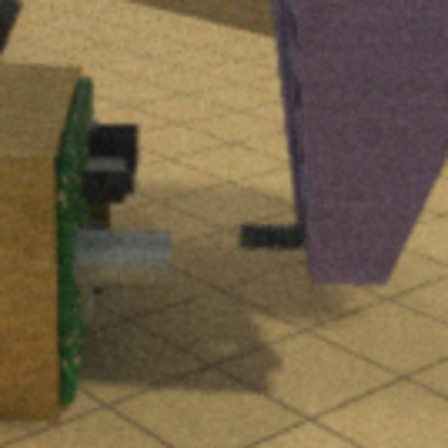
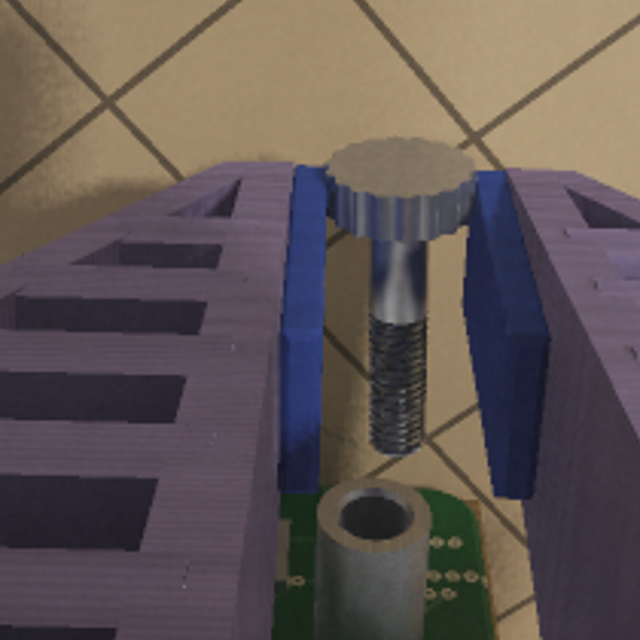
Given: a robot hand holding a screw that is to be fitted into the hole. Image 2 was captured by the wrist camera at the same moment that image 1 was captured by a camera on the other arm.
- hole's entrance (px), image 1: (169, 260)
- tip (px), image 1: (238, 236)
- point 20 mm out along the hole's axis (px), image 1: (304, 264)
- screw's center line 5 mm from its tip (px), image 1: (272, 237)
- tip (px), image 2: (397, 441)
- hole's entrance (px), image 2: (374, 513)
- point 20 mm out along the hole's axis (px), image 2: (385, 283)
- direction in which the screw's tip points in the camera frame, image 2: [0.01, 0.92, 0.40]
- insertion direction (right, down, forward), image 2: [-0.03, 0.92, 0.40]
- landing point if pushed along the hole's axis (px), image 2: (390, 554)
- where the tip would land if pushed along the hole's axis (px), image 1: (170, 235)
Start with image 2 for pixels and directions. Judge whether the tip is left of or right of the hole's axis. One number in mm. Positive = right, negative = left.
1.4
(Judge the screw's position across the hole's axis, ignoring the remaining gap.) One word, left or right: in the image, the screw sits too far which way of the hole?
right
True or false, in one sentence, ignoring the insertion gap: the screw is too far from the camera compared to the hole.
False, it is not too far from the camera.
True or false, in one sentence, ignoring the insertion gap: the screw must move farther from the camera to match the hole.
True, it must move farther from the camera.
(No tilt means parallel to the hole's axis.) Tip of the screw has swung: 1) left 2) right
2
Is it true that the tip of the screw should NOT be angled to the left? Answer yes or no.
no
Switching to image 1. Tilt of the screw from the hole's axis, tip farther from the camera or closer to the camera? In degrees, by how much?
closer, 2 degrees
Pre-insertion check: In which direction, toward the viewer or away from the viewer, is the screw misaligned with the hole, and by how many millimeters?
Toward the viewer, 2.7 mm
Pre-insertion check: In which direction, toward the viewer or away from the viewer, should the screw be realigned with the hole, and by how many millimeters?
Away from the viewer, 2.7 mm
